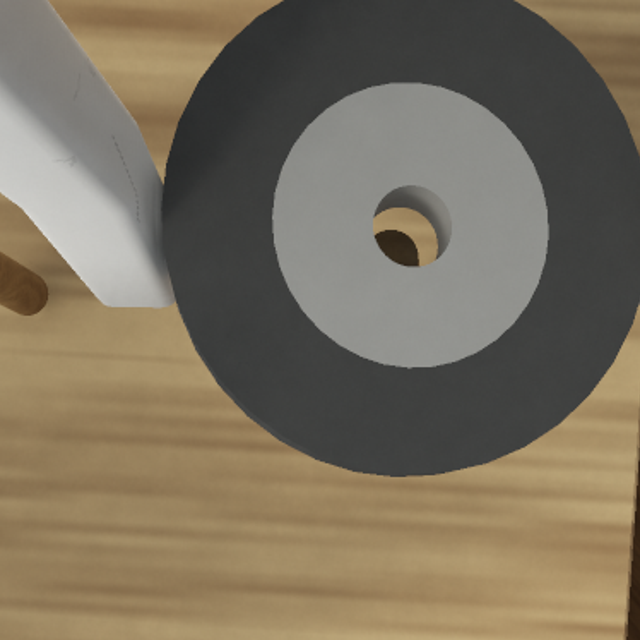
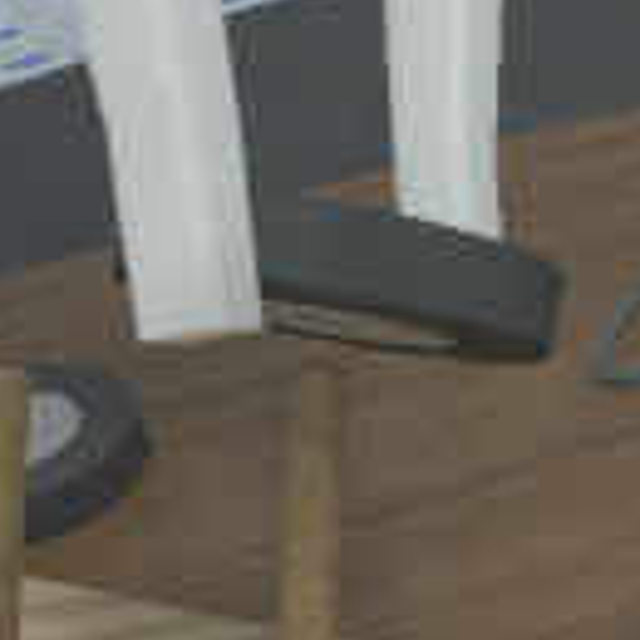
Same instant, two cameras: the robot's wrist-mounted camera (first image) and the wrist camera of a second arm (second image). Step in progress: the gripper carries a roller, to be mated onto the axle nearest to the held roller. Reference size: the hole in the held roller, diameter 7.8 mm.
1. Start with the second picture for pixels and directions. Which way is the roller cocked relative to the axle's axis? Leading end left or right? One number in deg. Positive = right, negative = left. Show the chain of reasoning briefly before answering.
Leading end at (330, 322)
10 mm back along its center line: (346, 231)
If it were straight, that would be at (338, 229)
The difference has a component of 8.5 px right
At about 9.22 px/mm, that's 8.5 / 9.22 = 0.9 mm
Its rear end leans asin(0.9 / 10) = 5° that way, so its leading end points left
Final answer: -5
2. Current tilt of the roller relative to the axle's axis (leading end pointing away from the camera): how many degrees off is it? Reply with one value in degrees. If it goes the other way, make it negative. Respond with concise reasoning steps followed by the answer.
If it were straight, the roller would be seen about 88° from end-on
It's seen about 95° from end-on
Its rear end leans 95 - 88 = 7° away from the camera, so its leading end points toward the camera
Final answer: -7
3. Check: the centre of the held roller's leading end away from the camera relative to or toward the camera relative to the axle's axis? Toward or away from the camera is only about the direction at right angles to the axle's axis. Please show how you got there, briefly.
The second picture: leading end at (330, 322), axle at (323, 368)
The first picture: leading end at (400, 245), axle at (391, 257)
Let g be the gap along the axis, d the offset away from the second picture's camera, and s the offset to the right in the second picture
s ≈ 0.4 mm
In the second picture it looks 4.9 mm out along the axis: 1.0 g + 0.06 d = 4.9
In the first picture it looks 1.3 mm across the axis (right is positive): 0.96 d + 0.28 s = 1.3
Solving: g = 4.8 mm, d = 1.2 mm
Final answer: away
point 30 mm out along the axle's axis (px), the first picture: (375, 183)
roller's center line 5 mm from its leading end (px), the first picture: (407, 235)
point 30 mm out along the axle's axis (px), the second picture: (349, 87)
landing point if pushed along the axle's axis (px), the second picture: (326, 367)
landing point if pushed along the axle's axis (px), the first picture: (402, 255)
